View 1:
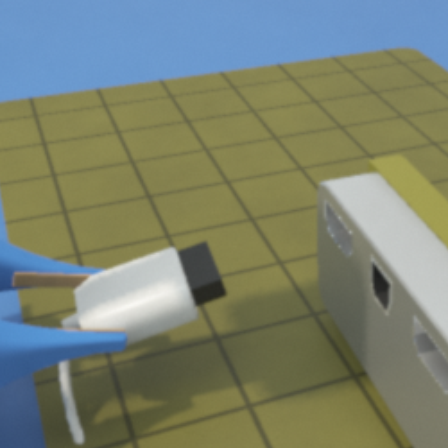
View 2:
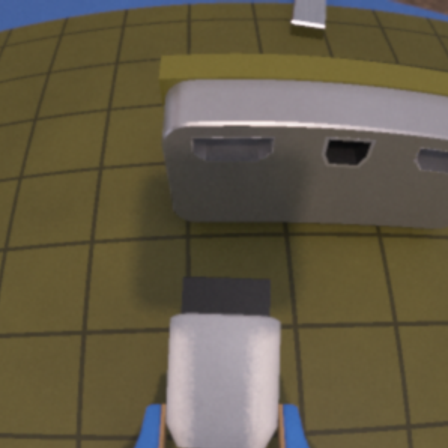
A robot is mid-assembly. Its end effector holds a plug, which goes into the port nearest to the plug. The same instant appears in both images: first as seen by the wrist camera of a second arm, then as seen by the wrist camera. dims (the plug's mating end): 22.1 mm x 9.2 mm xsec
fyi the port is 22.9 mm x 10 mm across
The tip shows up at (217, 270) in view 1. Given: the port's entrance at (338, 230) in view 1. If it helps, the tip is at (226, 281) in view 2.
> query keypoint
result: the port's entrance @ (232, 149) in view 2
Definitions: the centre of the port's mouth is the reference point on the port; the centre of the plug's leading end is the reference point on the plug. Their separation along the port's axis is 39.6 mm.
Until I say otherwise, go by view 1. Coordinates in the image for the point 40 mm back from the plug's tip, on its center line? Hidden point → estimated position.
(92, 315)
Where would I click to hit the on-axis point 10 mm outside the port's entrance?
(309, 236)
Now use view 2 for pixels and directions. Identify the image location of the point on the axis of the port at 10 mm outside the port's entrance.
(233, 175)
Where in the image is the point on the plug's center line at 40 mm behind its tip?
(221, 436)
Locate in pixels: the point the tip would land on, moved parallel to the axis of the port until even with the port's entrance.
(225, 165)
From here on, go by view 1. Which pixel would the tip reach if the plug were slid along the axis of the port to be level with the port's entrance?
(335, 246)
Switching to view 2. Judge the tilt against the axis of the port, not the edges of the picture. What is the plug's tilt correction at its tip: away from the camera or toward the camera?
The tip needs 12° away from the camera.
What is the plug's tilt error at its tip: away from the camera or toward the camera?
The tip is off by 12° toward the camera.
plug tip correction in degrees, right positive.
-2
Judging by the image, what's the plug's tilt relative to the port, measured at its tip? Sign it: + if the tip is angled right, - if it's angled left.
2°
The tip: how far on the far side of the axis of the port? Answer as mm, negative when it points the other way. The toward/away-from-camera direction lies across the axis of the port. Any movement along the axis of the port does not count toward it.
7.2
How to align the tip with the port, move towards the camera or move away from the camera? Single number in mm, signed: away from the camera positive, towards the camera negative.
-7.2
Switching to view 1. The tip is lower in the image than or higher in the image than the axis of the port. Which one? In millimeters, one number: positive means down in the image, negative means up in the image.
4.8
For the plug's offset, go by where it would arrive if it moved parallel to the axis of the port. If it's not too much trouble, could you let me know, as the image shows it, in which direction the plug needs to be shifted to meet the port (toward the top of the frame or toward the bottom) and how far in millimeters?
Toward the top of the frame, 4.8 mm
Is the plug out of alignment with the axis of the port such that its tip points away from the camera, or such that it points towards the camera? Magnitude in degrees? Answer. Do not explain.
Towards, 8 deg
